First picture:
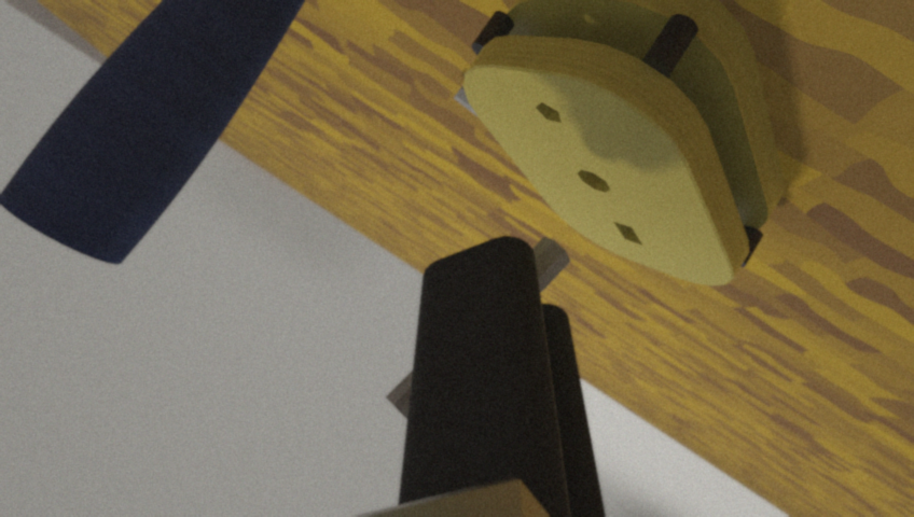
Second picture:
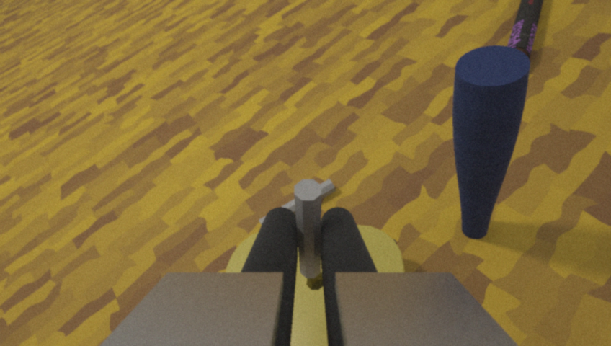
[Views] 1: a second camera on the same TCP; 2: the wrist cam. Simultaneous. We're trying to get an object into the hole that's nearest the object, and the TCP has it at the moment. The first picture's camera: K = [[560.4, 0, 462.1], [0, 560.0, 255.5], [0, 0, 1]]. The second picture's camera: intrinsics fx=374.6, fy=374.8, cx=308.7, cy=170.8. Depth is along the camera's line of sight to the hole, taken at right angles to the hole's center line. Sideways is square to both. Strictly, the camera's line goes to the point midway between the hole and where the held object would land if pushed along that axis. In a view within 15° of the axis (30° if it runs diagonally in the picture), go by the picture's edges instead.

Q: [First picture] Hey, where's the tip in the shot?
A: (555, 251)

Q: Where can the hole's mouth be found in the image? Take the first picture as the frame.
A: (593, 181)

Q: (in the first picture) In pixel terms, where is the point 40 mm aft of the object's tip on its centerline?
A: (414, 396)

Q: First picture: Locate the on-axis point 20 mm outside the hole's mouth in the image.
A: (544, 257)

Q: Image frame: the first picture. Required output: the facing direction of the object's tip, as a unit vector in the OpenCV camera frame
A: [0.69, -0.67, 0.26]

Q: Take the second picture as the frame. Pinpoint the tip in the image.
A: (310, 268)

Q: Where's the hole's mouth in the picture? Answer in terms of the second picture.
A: (315, 280)

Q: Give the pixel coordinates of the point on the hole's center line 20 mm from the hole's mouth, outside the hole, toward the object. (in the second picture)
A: (302, 256)

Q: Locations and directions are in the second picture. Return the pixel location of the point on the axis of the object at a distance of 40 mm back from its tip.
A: (308, 198)

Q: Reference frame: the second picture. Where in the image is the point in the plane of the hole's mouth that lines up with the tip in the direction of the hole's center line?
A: (322, 290)

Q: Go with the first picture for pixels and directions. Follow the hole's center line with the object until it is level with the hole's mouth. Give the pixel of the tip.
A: (603, 176)

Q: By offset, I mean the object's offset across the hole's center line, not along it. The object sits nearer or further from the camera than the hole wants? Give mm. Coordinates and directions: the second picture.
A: Nearer, 5 mm.

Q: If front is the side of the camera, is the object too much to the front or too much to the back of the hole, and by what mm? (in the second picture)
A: Too much to the front, 5 mm.

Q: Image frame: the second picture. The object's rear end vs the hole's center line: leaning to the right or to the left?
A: right

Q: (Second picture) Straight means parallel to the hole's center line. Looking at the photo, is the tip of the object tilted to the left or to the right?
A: To the left.

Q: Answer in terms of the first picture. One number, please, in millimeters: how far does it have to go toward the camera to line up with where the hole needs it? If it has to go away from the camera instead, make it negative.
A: -5 mm

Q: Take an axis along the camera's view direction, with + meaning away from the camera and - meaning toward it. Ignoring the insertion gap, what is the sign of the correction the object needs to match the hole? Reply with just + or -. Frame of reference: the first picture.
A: +

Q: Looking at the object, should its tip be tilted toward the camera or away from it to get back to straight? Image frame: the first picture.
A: toward

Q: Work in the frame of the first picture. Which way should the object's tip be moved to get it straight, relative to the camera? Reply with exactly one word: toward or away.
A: toward
